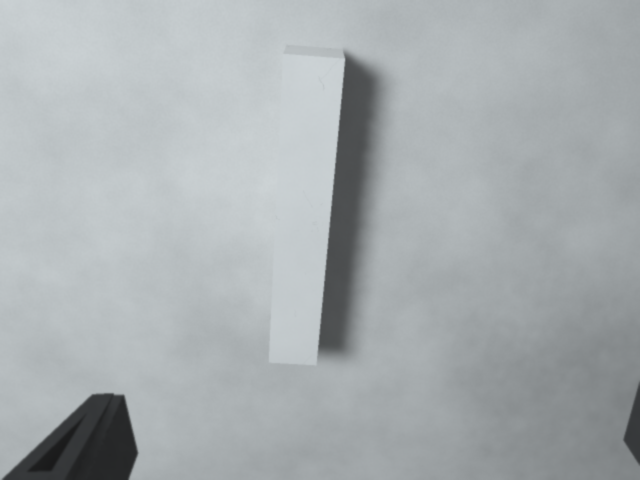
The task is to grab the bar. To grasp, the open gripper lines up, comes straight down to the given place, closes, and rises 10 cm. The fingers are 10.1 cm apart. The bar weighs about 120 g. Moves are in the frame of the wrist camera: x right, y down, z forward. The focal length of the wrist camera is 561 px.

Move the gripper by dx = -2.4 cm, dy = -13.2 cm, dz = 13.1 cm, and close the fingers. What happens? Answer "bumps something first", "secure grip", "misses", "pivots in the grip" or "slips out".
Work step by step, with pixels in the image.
Open fingertips: [178, 24] and [409, 16]
Their height above the table: 1.6 cm
Way in: clear.
Between the pads: nothing. They close 0.4 cm to the side of it.
Answer: misses

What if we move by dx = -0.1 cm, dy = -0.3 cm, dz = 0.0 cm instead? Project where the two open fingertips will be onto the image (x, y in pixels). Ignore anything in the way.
[125, 408] and [622, 394]
